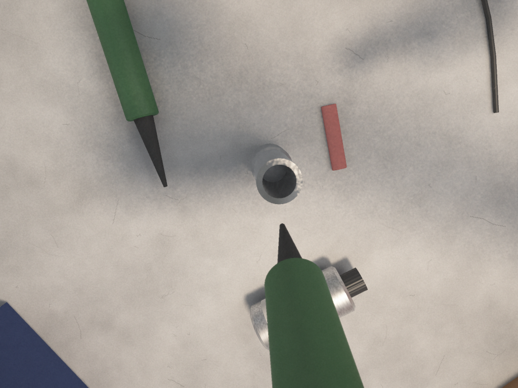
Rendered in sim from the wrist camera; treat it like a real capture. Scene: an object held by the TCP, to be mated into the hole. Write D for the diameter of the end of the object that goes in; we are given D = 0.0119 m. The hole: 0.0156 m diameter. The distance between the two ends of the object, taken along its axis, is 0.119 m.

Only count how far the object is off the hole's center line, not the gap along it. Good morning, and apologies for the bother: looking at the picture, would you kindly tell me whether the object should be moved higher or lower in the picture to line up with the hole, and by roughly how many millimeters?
Higher, by 18 mm
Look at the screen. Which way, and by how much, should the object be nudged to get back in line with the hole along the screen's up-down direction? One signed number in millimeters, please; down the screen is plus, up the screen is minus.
-18 mm
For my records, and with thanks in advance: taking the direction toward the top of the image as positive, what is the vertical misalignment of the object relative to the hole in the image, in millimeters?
-18 mm
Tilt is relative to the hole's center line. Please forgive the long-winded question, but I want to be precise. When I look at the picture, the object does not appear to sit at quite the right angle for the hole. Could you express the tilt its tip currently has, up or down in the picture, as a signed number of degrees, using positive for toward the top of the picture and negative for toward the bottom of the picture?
+8°
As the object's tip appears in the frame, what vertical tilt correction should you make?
Tip tilted down
